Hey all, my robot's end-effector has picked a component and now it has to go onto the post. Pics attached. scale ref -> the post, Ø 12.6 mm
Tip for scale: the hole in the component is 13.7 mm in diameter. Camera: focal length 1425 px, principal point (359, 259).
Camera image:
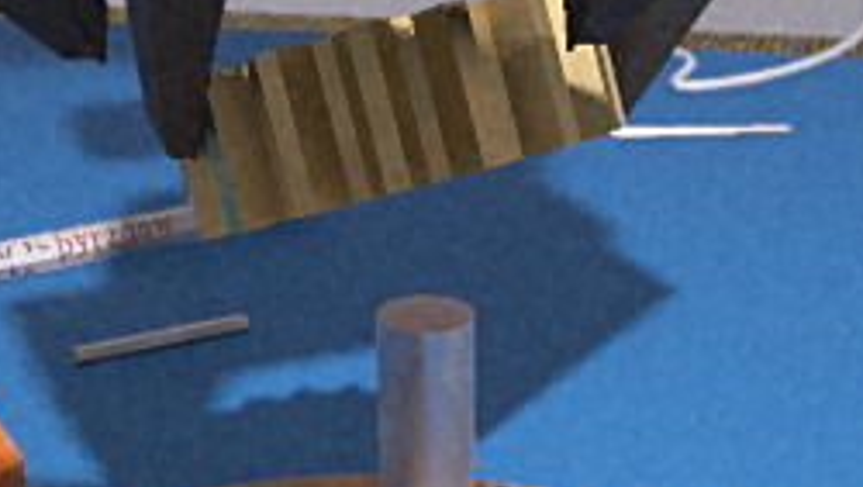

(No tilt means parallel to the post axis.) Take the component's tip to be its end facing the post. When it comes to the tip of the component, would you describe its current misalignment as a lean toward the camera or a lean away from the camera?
Toward
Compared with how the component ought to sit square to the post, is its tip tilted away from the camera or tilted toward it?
Toward it
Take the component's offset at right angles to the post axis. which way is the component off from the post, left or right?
left
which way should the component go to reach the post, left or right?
right
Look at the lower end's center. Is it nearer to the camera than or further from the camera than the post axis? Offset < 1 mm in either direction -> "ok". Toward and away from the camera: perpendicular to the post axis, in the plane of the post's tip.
nearer
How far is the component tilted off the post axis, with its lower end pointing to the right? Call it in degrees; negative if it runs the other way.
14
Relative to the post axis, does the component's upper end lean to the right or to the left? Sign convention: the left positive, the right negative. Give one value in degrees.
14
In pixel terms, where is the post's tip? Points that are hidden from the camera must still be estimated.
(425, 313)
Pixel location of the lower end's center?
(410, 184)
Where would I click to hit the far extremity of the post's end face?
(425, 295)
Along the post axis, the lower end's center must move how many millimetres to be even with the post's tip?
18 mm
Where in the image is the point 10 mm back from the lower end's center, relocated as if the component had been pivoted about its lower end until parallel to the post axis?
(409, 103)
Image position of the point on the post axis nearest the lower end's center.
(424, 178)
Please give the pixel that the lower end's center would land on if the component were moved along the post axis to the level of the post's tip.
(412, 322)
